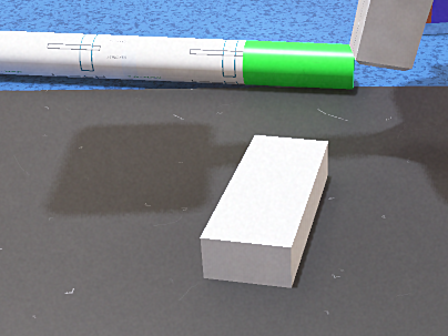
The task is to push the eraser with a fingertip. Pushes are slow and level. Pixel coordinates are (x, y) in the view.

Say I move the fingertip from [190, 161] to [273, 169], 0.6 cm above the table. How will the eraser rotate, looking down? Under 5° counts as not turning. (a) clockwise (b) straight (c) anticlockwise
a
